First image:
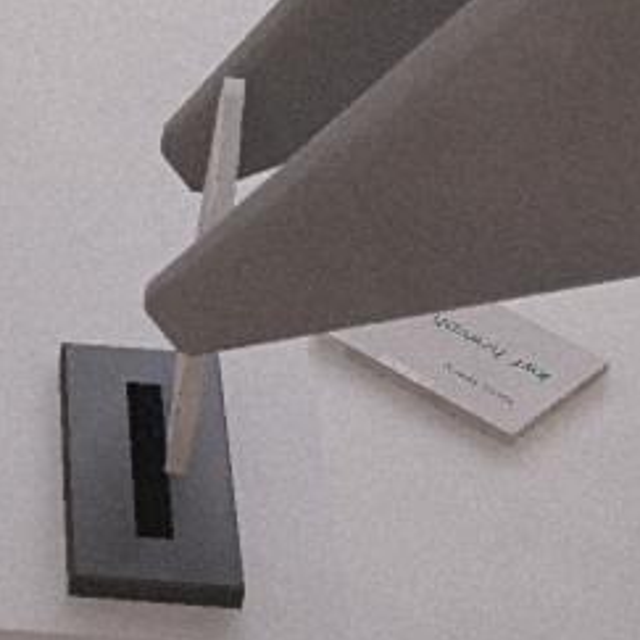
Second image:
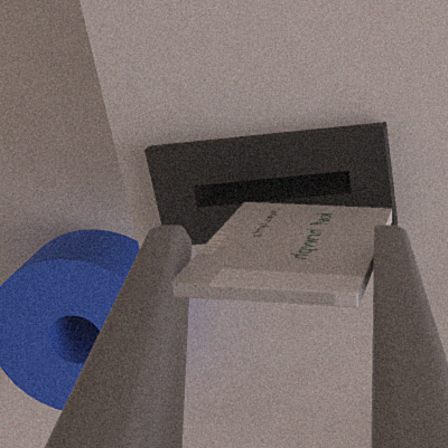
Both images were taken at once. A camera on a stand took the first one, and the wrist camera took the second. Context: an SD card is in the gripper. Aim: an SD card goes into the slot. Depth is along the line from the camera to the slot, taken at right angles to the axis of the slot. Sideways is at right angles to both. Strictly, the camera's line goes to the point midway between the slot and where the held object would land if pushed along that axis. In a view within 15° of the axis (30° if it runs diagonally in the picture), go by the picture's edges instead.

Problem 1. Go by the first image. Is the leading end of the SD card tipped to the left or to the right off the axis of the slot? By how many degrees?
0 degrees

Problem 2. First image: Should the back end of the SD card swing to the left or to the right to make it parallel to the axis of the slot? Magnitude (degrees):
0 degrees

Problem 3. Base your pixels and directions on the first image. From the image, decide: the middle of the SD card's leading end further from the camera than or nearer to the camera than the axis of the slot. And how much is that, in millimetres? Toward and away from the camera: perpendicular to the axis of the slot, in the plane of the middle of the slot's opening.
7.8 mm further

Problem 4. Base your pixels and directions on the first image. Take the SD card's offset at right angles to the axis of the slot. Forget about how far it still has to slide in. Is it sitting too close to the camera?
No

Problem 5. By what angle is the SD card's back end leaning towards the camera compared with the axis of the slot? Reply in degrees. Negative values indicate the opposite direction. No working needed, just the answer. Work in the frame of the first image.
+6

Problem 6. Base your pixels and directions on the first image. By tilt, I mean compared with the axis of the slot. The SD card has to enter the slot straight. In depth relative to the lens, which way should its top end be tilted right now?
Away from the lens

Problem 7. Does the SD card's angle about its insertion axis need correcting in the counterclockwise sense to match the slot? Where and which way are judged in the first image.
Yes.

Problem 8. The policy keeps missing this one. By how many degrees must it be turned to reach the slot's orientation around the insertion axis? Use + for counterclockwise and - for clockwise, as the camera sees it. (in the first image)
6°

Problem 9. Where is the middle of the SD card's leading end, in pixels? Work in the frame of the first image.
(182, 394)

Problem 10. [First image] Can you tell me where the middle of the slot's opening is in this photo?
(149, 458)

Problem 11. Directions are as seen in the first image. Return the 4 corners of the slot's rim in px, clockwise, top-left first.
(125, 381), (161, 384), (174, 540), (136, 537)

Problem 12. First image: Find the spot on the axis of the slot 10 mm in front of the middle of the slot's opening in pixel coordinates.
(163, 381)

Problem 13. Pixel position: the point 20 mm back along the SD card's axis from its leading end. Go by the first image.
(210, 248)

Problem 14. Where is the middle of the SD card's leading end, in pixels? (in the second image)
(318, 210)

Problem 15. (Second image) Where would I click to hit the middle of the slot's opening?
(272, 189)

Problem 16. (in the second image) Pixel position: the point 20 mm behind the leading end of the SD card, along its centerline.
(287, 258)

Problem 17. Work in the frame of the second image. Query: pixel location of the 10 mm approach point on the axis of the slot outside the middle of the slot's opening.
(261, 210)

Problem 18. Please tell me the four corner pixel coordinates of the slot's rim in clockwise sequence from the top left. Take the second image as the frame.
(192, 185), (349, 170), (352, 192), (197, 207)

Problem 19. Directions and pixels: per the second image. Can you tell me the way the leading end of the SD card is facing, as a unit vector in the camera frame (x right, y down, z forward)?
[0.13, -0.36, 0.92]

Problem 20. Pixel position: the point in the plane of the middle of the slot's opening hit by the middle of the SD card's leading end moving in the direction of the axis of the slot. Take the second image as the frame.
(320, 204)

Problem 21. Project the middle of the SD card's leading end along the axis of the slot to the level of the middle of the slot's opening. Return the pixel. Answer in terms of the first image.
(178, 416)

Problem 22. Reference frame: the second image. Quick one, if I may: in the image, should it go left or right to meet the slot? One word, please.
left
